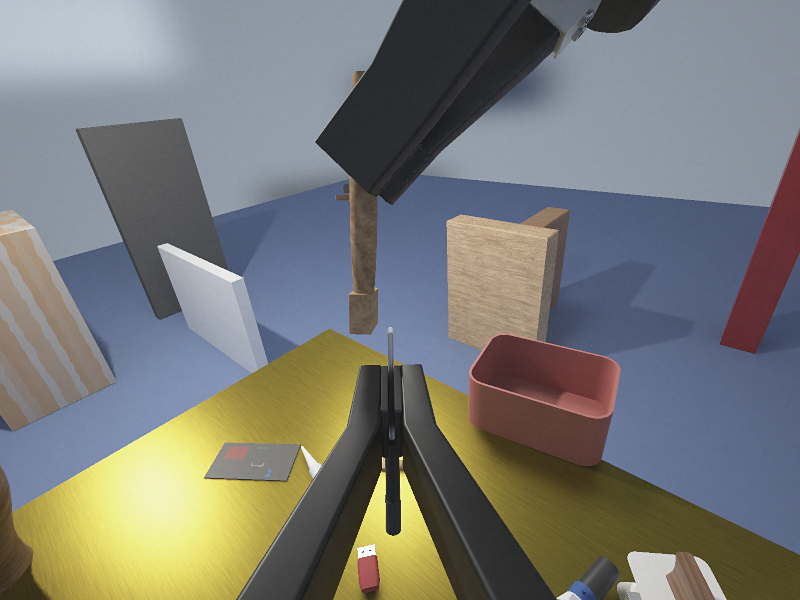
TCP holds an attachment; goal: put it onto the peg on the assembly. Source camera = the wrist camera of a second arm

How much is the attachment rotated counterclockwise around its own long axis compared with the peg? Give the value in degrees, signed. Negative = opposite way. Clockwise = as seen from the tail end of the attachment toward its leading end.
-6

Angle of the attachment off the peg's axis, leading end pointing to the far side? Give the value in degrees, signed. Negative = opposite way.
3

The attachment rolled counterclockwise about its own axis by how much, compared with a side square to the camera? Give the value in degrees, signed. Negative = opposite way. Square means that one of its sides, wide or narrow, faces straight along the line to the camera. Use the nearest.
-10

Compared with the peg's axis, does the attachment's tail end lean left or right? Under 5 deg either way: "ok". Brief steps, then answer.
Leading end at [364, 328]
30 mm back along its center line: [363, 228]
If it were straight, that would be at [361, 229]
The difference has a component of 2.4 px right
At about 3.42 px/mm, that's 2.4 / 3.42 = 0.7 mm
Its tail end leans asin(0.7 / 30) = 1° that way, so its leading end points left
Answer: ok

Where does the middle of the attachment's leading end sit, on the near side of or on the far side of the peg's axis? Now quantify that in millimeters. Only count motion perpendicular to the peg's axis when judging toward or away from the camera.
near side, 0.2 mm

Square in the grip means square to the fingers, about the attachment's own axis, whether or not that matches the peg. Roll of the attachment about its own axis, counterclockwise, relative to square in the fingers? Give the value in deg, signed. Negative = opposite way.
6

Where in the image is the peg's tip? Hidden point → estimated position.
[390, 329]

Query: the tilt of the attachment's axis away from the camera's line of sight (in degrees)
76 deg

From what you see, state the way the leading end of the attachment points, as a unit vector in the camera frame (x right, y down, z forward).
[-0.01, 0.98, 0.18]

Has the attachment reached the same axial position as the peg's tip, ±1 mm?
yes

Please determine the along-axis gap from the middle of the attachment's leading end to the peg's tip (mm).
0.5 mm

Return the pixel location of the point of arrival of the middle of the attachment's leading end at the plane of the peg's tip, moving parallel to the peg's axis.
[364, 330]
